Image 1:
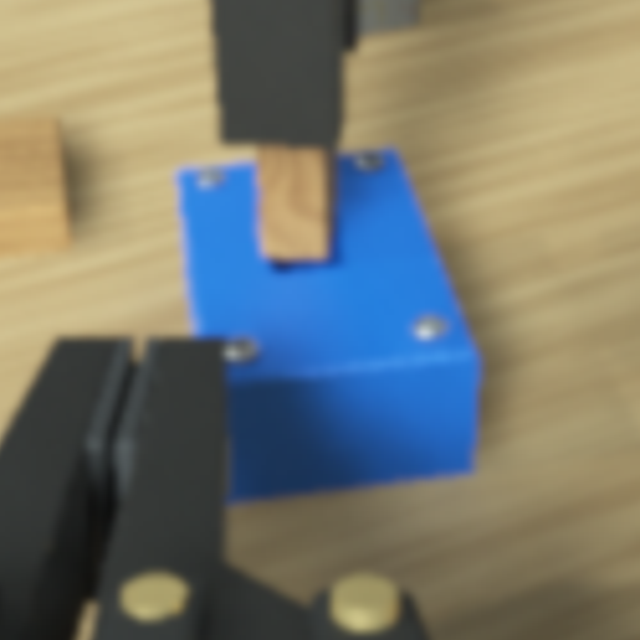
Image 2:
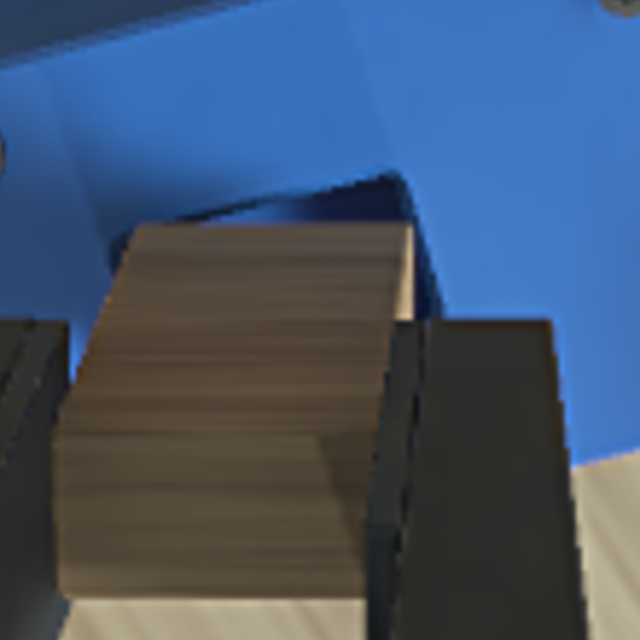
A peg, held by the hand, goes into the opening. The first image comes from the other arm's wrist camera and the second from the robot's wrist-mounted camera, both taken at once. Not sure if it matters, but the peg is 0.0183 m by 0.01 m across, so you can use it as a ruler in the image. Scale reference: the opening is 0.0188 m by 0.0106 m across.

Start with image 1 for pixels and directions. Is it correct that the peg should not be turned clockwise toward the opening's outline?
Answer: Yes
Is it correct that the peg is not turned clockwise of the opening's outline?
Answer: No
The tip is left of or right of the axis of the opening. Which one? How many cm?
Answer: Left, 0.01 cm
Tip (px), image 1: (300, 224)
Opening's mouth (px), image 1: (301, 230)
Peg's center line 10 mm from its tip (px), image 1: (298, 169)
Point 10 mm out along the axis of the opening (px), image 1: (299, 175)
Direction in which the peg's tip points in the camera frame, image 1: [0.03, 0.88, 0.48]
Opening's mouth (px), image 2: (276, 285)
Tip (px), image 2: (275, 294)
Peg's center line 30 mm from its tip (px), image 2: (224, 491)
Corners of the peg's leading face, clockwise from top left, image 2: (134, 221), (413, 221), (415, 365), (138, 365)
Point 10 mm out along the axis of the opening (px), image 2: (261, 343)
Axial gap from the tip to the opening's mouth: 0.12 cm
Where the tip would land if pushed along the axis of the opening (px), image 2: (277, 287)
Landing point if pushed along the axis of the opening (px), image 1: (300, 231)
